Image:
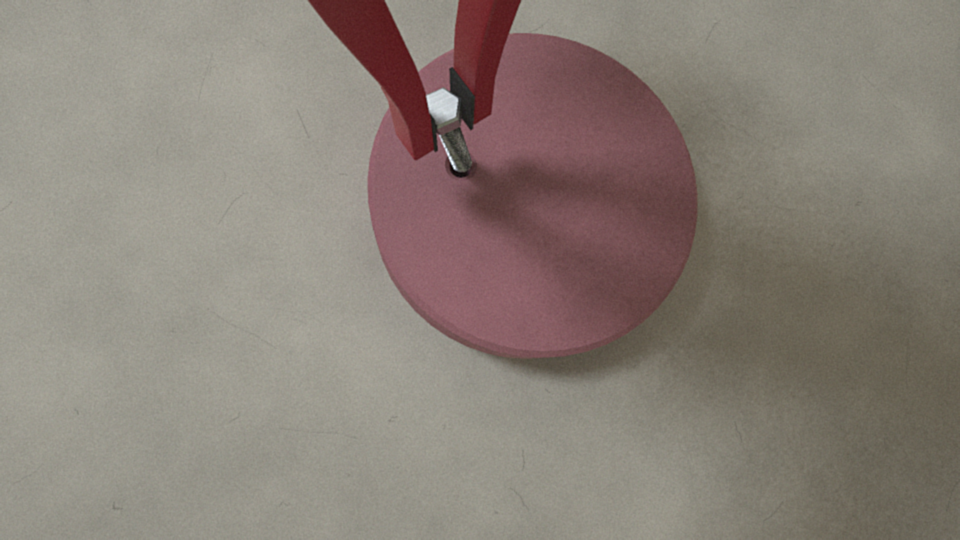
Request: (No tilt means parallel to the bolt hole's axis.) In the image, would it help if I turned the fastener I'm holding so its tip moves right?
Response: No
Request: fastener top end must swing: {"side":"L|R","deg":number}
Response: {"side":"R","deg":14.2}
